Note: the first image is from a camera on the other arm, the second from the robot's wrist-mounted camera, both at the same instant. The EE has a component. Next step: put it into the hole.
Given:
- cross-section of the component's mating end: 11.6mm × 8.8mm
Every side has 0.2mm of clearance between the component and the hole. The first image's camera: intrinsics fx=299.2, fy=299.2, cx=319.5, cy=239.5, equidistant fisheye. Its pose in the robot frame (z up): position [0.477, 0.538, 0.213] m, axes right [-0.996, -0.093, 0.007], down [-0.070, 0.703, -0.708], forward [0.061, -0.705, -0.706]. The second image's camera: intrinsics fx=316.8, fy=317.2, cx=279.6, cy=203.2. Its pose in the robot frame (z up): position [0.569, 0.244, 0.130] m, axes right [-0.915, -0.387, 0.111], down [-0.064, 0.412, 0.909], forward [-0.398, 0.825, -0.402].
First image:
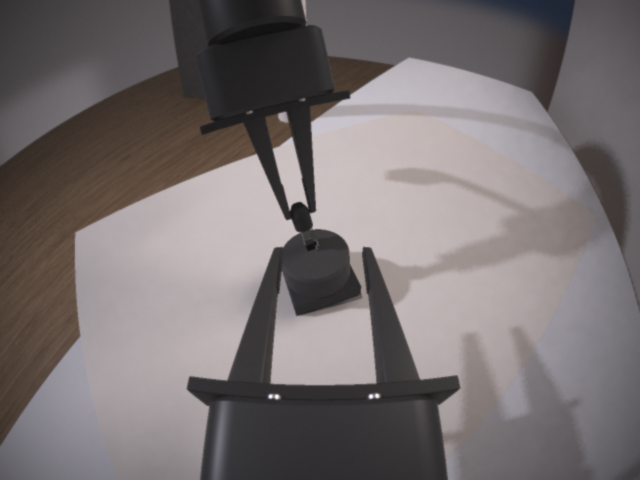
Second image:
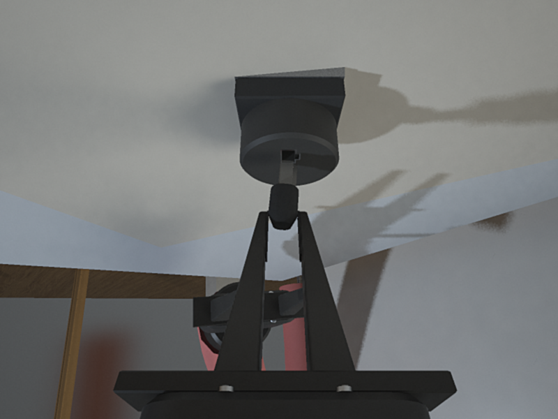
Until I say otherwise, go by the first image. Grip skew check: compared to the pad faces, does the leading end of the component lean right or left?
right

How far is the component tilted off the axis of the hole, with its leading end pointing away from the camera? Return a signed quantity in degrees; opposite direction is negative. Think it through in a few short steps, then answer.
If it were straight, the component would be seen about 44° from end-on
It's seen about 48° from end-on
Its back end leans 48 - 44 = 4° away from the camera, so its leading end points towards the camera
Answer: -4

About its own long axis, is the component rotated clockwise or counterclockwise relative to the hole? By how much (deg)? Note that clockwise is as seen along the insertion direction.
0°

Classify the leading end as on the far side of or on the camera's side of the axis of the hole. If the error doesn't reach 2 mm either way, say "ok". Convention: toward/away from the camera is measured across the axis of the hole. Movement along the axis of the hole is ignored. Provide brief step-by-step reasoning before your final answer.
The first image: leading end at (308, 239), hole at (310, 244)
The second image: leading end at (286, 166), hole at (288, 156)
Let g be the gap along the axis, d the offset away from the first image's camera, and s the offset to the right in the first image
s ≈ -0.8 mm
In the first image it looks 4.0 mm out along the axis: 0.68 g + 0.73 d = 4.0
In the second image it looks 5.3 mm out along the axis: 0.85 g - 0.53 d + 0.1 s = 5.3
Solving: g = 6.2 mm, d = -0.3 mm
Answer: ok
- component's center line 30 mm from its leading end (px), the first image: (298, 210)
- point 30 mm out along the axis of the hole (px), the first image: (305, 217)
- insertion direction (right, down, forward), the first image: [0.10, 0.68, 0.73]
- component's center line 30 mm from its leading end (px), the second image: (282, 217)
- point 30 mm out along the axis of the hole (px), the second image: (289, 208)
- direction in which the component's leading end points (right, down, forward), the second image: [0.08, -0.87, 0.48]
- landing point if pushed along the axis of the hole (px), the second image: (286, 156)
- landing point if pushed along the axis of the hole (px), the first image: (309, 245)

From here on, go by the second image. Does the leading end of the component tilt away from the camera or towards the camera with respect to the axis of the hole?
away

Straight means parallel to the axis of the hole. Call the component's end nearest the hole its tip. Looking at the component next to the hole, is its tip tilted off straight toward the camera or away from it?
Its tip is tilted off away from the camera.
